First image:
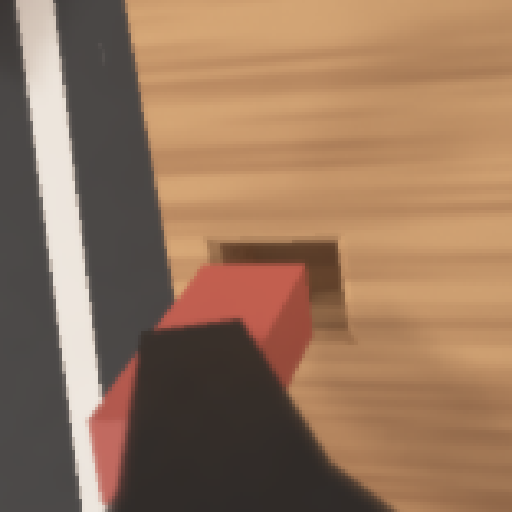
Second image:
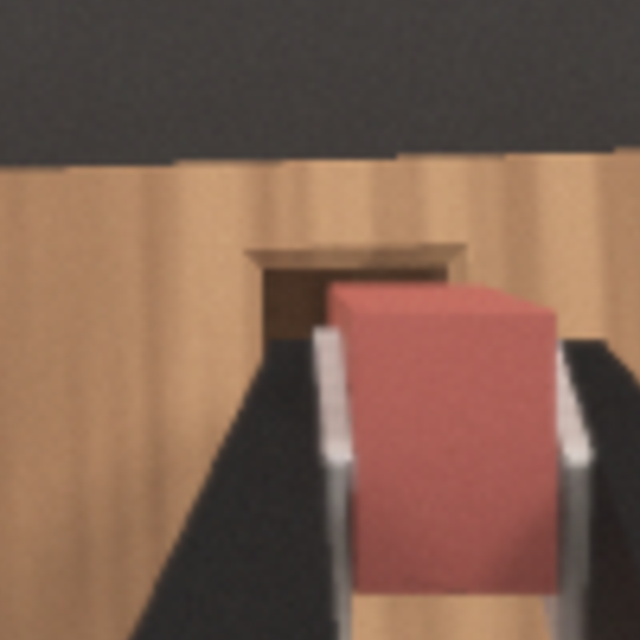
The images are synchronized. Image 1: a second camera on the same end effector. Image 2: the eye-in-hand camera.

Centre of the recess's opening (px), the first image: [280, 290]
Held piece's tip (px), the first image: [257, 299]
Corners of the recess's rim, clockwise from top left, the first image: [216, 247], [335, 244], [346, 334], [229, 332]
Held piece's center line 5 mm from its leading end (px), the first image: [249, 313]
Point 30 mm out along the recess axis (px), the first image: [221, 379]
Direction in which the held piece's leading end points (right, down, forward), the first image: [0.34, -0.33, 0.88]
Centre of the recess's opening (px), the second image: [359, 388]
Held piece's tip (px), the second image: [406, 389]
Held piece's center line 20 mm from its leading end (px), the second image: [424, 412]
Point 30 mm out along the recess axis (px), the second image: [379, 404]
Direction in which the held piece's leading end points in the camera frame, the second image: [-0.01, 0.09, 1.00]
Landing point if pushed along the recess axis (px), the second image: [398, 385]
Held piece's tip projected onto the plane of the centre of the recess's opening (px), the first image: [276, 272]

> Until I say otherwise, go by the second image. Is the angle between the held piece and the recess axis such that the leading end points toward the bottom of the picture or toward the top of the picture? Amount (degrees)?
2 degrees up

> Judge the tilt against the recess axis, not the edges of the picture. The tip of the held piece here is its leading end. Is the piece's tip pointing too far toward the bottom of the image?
No

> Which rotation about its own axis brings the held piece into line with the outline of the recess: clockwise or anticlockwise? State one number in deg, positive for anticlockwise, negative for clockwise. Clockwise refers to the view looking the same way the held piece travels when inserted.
2

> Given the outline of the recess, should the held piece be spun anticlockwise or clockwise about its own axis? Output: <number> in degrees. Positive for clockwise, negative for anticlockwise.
-2

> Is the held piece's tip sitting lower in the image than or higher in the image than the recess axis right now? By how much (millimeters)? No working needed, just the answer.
0.3 mm higher

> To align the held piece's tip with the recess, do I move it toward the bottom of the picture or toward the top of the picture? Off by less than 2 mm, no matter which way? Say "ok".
ok

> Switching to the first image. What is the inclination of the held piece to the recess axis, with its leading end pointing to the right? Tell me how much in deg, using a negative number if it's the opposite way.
-2
